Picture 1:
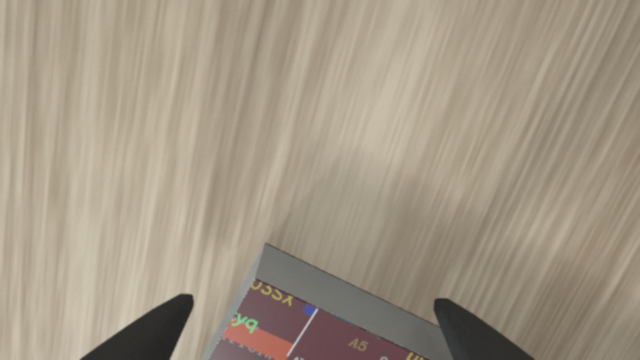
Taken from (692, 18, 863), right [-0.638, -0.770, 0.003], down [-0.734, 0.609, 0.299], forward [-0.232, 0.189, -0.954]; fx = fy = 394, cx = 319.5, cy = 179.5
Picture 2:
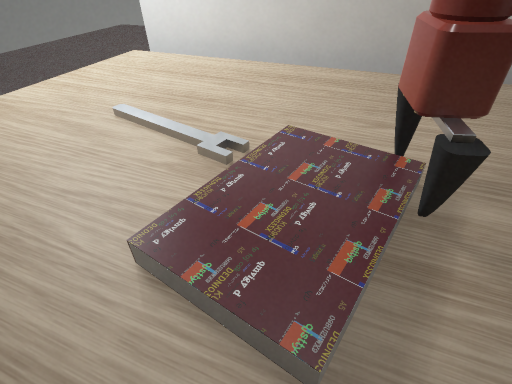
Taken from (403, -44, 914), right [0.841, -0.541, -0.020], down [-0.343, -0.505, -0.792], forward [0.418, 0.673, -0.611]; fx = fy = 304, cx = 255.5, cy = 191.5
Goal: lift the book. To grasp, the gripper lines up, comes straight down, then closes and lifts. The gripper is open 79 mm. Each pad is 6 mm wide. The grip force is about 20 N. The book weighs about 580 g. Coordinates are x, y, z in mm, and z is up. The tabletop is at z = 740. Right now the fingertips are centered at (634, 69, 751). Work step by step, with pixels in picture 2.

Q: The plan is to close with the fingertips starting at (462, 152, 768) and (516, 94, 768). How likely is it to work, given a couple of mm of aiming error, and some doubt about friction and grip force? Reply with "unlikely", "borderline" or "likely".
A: Open fingertips: (189, 186) and (286, 201)
Their height above the table: 28 mm
Way in: clear.
Between the pads: nothing. They close 5 mm short of it.
Answer: unlikely
